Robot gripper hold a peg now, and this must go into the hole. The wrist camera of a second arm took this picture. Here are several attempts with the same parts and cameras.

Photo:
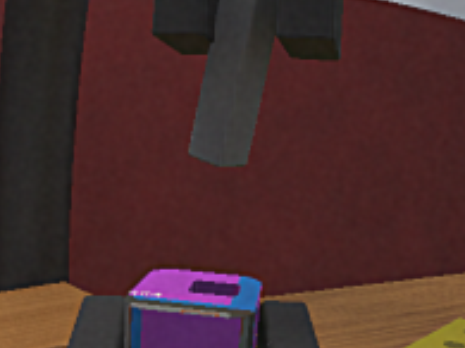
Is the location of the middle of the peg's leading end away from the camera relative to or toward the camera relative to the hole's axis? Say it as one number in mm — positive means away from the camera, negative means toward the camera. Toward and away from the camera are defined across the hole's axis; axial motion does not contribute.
0
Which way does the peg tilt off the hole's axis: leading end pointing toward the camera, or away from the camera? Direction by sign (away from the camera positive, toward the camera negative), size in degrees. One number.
+8
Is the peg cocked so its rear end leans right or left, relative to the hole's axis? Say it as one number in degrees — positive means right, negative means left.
+8
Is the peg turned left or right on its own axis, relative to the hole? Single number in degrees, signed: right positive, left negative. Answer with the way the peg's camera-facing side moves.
-34
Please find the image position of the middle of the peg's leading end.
(217, 160)

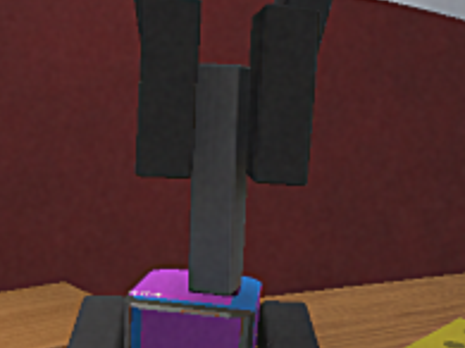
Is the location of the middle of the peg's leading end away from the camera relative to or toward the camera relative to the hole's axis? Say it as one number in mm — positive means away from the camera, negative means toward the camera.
-2
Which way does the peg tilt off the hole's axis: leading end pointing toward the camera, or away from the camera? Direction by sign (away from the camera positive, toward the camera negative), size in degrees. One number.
+2
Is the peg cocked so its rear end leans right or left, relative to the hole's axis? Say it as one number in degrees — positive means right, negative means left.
-2
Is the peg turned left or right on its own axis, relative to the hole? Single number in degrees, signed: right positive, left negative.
-13
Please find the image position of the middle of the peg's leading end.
(215, 288)

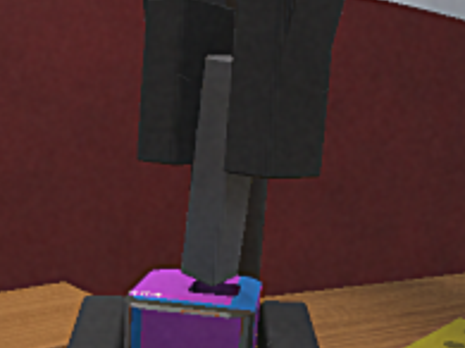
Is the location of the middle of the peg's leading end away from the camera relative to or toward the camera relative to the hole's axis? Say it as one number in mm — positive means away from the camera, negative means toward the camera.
+2
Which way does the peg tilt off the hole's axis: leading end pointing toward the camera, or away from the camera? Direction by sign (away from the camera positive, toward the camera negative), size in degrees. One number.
+9
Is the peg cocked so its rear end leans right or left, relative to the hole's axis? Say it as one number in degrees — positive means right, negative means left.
+3
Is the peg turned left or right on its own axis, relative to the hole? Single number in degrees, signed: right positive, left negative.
-29
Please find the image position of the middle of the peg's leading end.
(208, 275)

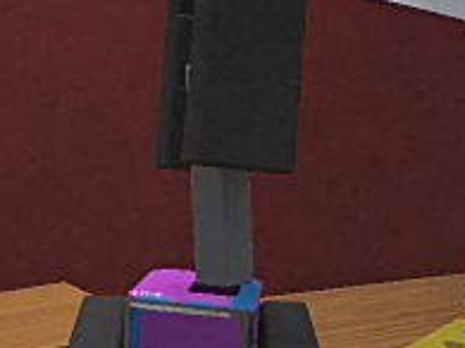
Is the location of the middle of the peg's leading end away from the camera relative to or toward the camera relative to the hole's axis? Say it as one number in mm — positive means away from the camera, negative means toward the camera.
-1
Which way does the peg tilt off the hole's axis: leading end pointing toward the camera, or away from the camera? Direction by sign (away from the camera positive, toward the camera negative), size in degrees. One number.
-6
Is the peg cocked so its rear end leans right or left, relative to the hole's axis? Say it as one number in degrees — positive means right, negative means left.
-7
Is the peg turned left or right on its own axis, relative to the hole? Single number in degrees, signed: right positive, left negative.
-33
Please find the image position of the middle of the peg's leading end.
(224, 283)

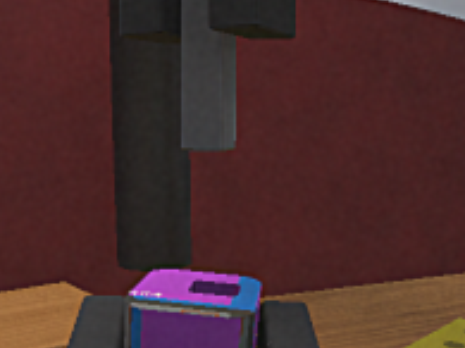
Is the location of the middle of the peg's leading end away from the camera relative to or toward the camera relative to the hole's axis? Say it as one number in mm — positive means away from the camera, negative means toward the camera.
+3
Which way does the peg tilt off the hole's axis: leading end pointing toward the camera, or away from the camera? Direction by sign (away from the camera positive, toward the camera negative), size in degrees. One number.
0
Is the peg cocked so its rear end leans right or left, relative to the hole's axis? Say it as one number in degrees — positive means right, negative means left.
-4
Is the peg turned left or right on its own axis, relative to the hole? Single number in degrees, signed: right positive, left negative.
-13
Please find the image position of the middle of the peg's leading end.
(208, 150)

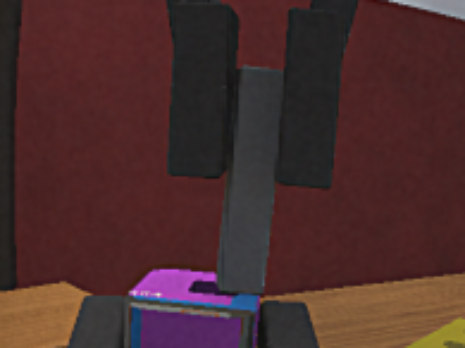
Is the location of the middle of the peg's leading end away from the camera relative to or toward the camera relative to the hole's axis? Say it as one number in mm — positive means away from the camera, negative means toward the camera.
0
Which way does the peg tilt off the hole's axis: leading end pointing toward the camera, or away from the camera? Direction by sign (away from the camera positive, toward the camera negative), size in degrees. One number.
-1
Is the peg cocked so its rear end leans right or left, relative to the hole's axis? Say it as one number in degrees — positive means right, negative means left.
+1
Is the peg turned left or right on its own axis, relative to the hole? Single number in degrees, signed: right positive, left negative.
+13
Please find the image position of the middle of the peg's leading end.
(238, 289)

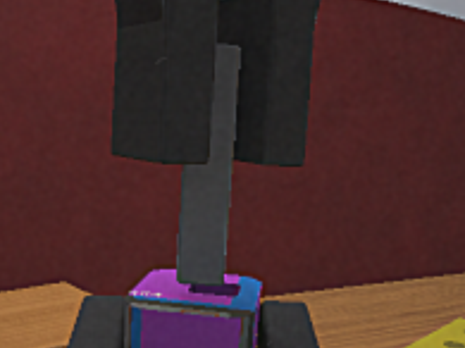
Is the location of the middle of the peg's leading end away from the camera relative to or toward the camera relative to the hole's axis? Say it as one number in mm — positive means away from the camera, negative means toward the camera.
-8
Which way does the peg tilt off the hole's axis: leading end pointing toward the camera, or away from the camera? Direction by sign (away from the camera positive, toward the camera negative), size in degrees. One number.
0
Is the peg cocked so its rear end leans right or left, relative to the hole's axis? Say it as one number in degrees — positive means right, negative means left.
0
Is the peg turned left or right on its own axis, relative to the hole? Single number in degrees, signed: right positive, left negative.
+11
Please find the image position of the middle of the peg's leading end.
(199, 279)

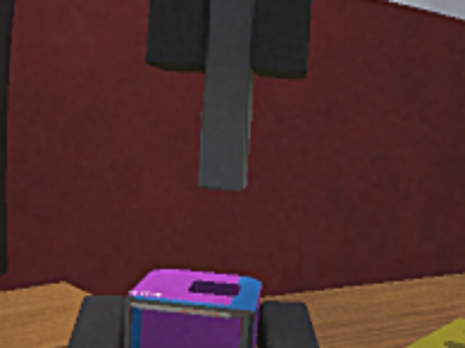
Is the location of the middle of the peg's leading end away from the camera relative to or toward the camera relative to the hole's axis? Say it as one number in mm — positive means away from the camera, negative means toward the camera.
0
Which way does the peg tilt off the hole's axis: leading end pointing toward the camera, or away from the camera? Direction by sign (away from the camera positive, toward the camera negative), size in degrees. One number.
0
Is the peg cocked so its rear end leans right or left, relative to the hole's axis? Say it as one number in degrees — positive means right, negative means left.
0
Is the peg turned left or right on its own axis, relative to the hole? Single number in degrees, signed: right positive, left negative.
0
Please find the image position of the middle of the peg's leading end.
(222, 187)
